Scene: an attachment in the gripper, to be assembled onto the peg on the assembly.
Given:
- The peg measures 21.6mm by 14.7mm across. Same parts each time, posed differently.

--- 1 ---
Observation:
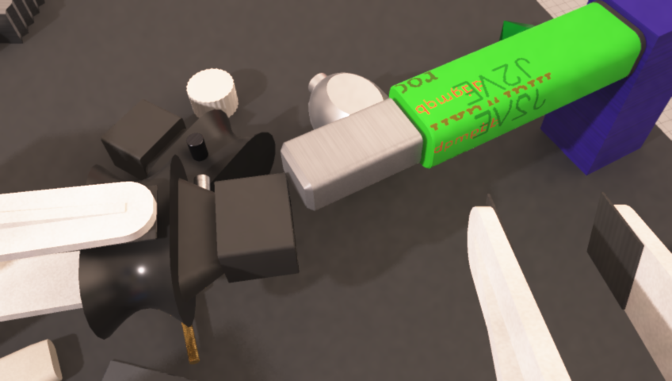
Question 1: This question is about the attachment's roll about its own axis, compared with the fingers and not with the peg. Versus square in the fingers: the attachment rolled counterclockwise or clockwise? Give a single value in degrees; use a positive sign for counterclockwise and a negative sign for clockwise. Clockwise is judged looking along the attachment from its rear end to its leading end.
0

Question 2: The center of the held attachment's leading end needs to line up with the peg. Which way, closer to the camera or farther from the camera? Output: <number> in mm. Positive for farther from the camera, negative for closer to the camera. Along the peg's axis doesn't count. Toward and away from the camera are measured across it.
-5.0

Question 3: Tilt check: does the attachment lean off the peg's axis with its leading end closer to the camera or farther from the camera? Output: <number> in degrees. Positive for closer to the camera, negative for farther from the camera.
+11

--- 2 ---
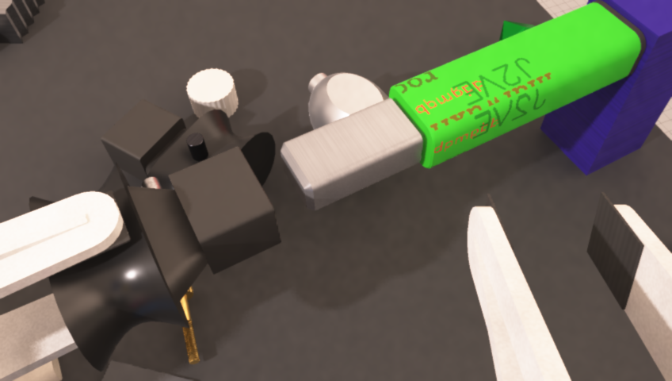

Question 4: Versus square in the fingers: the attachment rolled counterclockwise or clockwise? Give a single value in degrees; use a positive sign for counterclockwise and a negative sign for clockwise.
0

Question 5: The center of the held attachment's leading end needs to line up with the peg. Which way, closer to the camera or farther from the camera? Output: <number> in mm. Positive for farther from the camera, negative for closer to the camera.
+0.1

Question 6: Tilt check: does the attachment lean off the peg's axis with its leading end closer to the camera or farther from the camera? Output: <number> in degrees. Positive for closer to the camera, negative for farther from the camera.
0

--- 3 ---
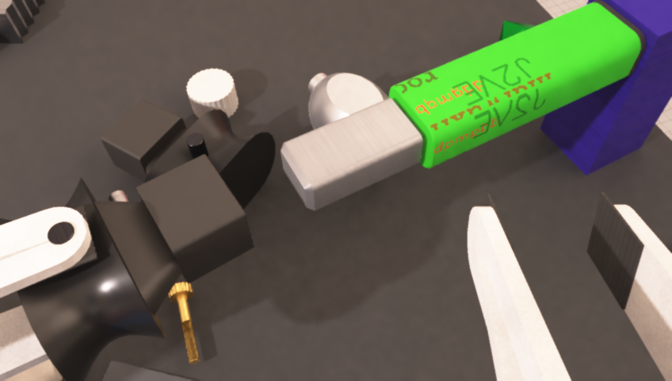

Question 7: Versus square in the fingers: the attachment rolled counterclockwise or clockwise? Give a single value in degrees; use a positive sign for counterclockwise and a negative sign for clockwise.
0

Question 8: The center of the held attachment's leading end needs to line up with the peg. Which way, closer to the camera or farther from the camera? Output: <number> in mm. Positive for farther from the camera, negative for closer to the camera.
-2.5

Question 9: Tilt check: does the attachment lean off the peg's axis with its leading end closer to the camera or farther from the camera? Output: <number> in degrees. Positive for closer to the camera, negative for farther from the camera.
-4

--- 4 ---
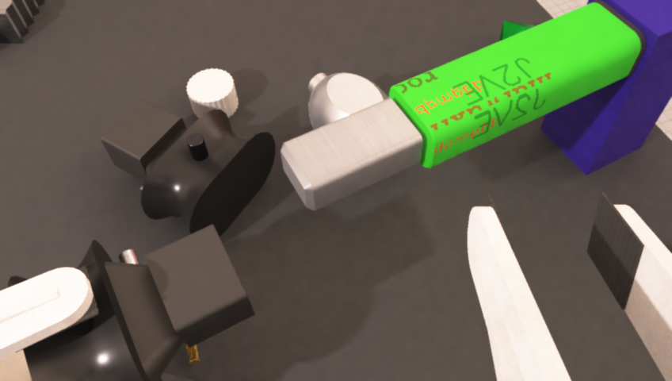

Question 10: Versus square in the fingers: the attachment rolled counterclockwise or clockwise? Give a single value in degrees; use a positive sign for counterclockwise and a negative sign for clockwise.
-15

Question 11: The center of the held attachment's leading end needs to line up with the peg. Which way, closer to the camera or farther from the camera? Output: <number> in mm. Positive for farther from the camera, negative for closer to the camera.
-10.8

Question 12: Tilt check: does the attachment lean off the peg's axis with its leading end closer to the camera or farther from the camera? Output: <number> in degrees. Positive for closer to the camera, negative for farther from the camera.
+1

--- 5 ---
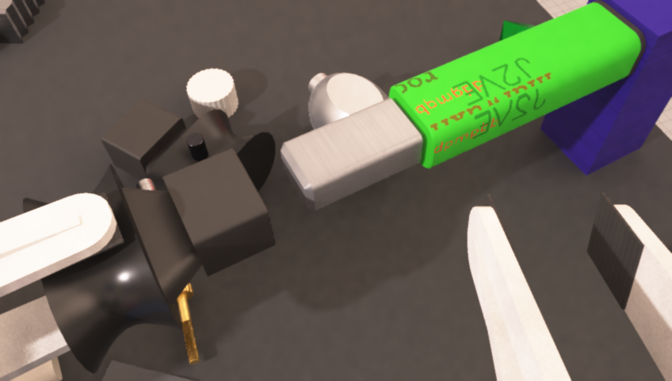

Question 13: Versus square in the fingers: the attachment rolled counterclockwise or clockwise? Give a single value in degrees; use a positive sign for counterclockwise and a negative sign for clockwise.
0

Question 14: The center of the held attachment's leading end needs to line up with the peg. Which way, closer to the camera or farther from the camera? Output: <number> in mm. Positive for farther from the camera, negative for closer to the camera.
0.0

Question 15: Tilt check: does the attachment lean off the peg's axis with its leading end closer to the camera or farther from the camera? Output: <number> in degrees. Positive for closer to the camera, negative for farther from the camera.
0

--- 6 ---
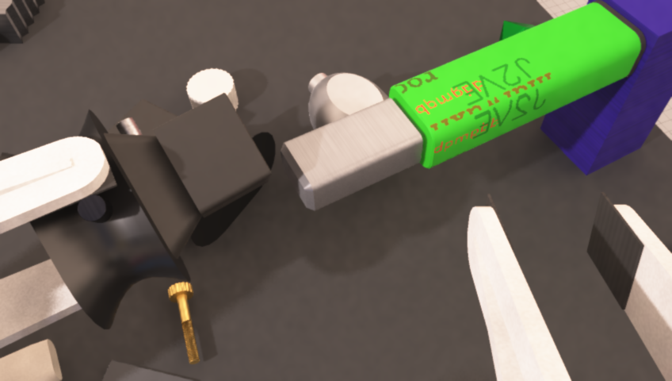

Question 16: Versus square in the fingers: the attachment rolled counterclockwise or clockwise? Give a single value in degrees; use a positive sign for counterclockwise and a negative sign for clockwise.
-31

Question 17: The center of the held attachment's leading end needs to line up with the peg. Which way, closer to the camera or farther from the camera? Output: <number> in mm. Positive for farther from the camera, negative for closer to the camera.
+5.5

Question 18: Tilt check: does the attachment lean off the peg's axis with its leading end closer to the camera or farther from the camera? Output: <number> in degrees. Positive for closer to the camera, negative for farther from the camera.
+2

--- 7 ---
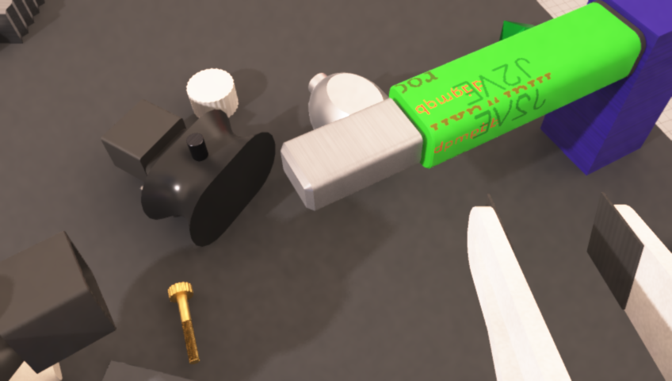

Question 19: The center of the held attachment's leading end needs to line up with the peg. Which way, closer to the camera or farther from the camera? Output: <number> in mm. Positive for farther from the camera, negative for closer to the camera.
+0.4

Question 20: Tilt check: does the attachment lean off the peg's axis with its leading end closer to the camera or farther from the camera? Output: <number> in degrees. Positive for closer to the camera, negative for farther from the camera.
-4

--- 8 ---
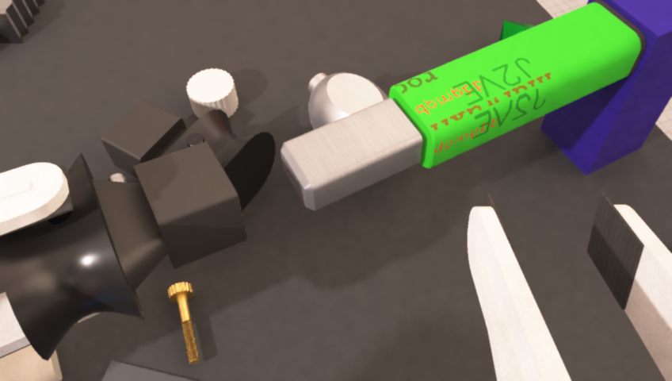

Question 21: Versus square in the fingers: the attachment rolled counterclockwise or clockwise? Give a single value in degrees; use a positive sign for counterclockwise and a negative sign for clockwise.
0

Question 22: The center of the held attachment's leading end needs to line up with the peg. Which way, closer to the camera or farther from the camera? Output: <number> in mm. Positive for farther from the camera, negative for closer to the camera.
+1.5

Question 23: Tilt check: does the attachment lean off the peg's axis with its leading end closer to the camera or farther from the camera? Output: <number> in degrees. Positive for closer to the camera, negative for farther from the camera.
-4
